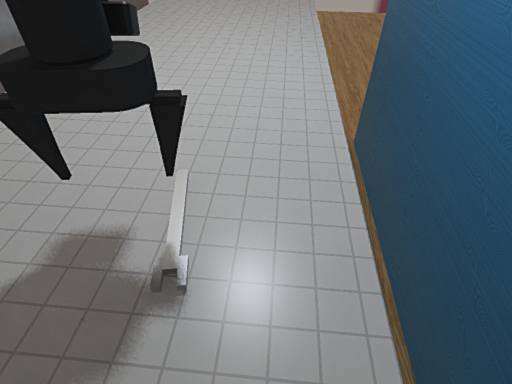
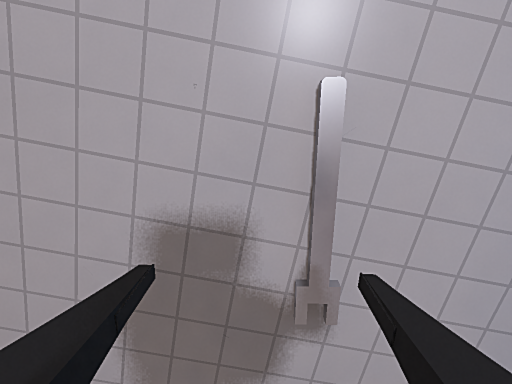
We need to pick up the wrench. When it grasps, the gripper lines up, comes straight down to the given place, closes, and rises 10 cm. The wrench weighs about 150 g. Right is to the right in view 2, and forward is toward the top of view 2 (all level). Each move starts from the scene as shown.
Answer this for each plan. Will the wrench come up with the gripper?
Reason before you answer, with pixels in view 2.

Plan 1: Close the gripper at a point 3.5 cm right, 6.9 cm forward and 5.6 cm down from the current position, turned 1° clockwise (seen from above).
Open fingertips: [246, 99] and [401, 108]
Their height above the table: 1.1 cm
Way in: clear.
Between the pads: nothing. They close 0.3 cm short of it.
Answer: No.

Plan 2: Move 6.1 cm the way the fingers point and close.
Open fingertips: [192, 216] and [324, 222]
Their height above the table: 0.5 cm
Way in: a finger hits the wrench at [327, 218].
Answer: No.

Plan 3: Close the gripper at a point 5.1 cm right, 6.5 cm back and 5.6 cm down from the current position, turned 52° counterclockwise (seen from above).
Open fingertips: [292, 350] and [379, 271]
Their height above the table: 1.0 cm
Way in: clear.
Between the pads: nothing. They close 0.2 cm short of it.
Answer: No.

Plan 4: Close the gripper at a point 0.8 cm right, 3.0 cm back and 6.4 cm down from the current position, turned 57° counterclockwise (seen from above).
Open fingertips: [235, 301] and [309, 212]
Their height above the table: 0.2 cm
Way in: a finger hits the wrench at [314, 217].
Answer: No.
